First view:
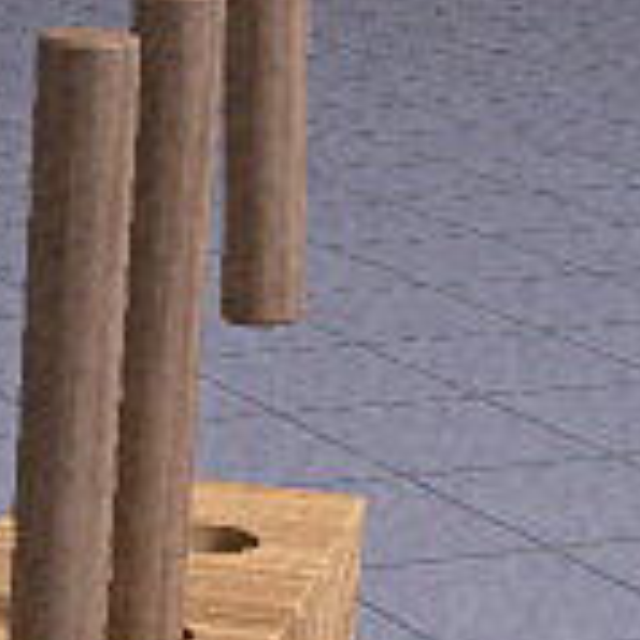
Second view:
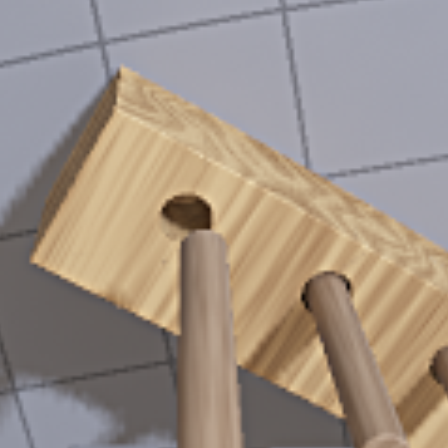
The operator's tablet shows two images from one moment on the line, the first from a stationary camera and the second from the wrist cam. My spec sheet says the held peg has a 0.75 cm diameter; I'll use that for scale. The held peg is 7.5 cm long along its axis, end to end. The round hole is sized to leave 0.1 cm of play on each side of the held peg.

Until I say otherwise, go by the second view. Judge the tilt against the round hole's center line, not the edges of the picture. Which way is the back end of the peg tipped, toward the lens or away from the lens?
Away from the lens
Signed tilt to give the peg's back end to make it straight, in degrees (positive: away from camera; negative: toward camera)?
-2.9°
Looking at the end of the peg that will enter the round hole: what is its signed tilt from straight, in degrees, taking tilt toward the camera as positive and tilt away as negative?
2.9°
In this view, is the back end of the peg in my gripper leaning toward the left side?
Yes
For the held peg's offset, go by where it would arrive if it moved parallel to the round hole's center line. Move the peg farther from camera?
Yes
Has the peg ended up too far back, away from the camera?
No
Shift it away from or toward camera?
Away
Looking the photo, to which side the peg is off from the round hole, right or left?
Right
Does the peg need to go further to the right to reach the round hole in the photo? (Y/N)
N
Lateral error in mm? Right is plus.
2.2 mm
